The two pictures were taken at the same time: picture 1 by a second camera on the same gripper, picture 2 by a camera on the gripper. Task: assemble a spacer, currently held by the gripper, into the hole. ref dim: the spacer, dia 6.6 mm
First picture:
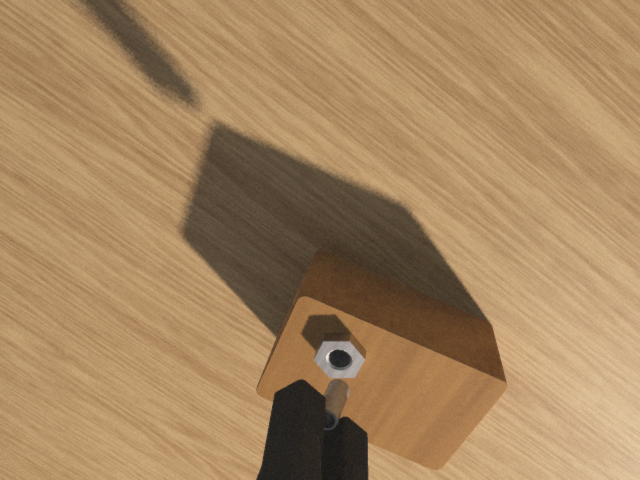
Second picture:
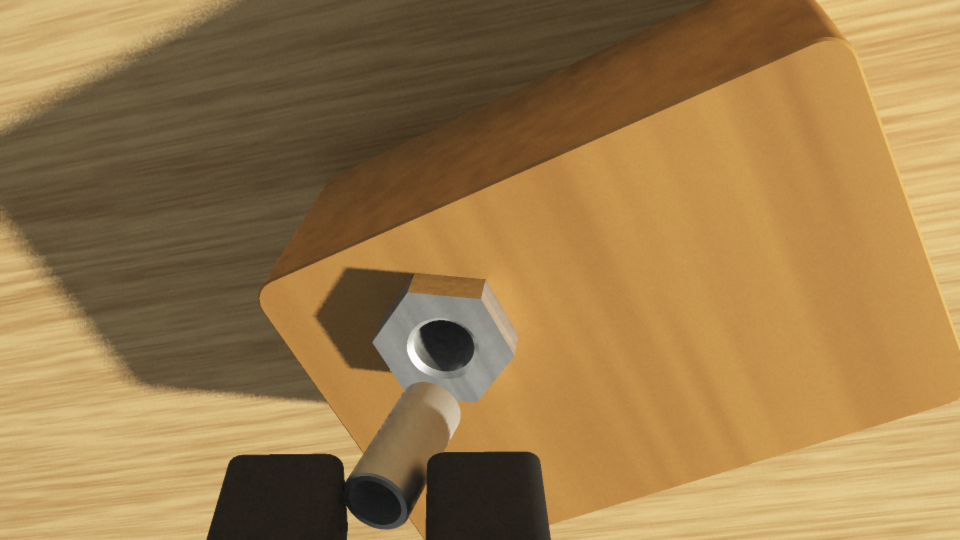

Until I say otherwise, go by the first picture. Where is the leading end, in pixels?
(338, 388)
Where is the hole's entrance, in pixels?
(339, 359)
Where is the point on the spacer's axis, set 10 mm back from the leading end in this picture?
(330, 409)
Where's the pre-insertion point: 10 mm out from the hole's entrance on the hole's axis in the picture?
(334, 381)
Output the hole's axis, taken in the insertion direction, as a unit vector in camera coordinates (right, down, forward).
[0.16, -0.43, 0.89]
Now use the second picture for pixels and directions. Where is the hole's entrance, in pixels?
(443, 349)
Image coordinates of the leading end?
(430, 408)
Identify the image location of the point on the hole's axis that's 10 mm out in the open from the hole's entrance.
(429, 401)
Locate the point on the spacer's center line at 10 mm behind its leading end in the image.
(394, 470)
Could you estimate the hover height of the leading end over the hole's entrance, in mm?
13 mm
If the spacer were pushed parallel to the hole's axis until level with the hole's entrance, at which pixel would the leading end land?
(448, 338)
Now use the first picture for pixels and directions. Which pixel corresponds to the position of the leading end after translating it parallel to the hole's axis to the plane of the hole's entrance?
(344, 359)
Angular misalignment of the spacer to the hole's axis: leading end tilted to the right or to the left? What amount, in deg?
Right, 8°
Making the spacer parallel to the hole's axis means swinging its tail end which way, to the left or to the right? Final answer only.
Right
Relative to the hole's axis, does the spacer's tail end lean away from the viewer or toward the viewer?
Toward
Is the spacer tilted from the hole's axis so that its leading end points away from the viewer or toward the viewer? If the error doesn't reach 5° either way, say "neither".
Away
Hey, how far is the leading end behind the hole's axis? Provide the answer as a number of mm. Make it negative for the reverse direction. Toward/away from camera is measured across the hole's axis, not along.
-1
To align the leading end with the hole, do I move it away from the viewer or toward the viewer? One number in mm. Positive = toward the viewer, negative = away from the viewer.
-1
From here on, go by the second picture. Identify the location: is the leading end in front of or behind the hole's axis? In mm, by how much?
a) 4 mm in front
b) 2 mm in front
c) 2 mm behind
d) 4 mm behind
b
